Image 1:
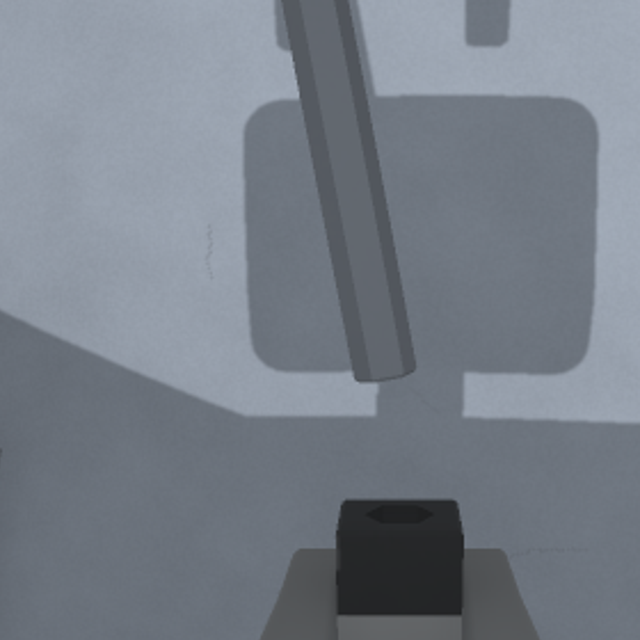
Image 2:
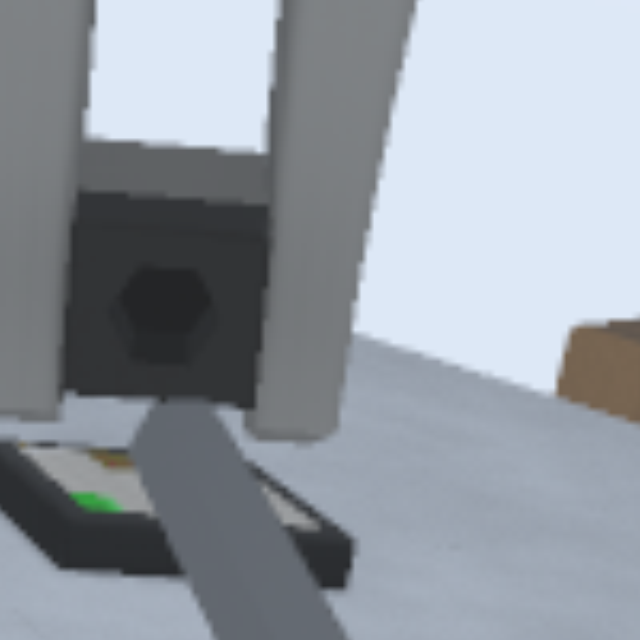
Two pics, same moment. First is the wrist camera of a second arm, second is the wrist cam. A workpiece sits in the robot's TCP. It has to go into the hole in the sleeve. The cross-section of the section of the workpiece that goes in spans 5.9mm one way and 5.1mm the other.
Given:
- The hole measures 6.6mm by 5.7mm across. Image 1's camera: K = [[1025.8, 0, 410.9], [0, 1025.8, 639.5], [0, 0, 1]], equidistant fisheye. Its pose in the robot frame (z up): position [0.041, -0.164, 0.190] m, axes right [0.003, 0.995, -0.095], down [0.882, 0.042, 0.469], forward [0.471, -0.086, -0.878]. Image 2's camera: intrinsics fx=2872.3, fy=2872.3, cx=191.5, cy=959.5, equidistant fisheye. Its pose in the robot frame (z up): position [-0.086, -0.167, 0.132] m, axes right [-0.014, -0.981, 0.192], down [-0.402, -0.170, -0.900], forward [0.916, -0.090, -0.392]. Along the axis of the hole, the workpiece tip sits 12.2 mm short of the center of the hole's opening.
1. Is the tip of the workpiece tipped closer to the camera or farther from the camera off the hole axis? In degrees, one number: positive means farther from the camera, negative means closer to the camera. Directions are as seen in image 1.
-1

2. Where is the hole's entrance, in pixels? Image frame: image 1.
(399, 514)

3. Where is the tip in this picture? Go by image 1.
(386, 377)

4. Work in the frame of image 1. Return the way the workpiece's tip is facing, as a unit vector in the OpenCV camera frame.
[0.17, 0.91, 0.38]

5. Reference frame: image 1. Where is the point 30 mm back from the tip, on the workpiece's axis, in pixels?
(327, 63)

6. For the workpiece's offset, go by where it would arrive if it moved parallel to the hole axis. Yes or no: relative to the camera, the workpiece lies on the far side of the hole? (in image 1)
Yes

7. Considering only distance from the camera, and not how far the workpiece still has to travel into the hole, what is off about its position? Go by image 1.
It is too far from the camera

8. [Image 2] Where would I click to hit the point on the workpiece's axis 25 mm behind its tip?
(273, 623)

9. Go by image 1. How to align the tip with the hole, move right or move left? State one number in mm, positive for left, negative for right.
-1.2

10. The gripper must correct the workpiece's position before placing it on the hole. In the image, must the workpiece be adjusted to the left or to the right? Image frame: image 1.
To the right

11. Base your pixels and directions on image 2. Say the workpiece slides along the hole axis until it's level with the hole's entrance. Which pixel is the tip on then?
(180, 380)

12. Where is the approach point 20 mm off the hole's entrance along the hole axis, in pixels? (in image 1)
(399, 298)

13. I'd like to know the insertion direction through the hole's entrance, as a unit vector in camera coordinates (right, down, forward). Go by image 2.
[0.00, -0.46, 0.89]

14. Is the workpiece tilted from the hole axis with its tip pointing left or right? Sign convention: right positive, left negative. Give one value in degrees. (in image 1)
10

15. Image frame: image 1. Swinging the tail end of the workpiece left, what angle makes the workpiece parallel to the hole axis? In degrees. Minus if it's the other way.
-10

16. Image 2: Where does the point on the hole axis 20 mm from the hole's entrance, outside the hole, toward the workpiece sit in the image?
(161, 417)

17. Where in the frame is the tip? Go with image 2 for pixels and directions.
(179, 443)

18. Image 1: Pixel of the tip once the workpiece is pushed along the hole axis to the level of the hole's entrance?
(386, 502)

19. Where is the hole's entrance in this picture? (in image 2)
(164, 316)

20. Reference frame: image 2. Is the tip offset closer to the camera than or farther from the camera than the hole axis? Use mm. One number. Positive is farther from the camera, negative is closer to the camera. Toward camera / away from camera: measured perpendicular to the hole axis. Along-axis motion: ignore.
3.8

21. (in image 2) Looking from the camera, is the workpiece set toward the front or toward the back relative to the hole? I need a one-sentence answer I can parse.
It is set toward the back.

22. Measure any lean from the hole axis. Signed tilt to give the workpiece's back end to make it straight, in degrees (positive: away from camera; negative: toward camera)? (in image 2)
-2°
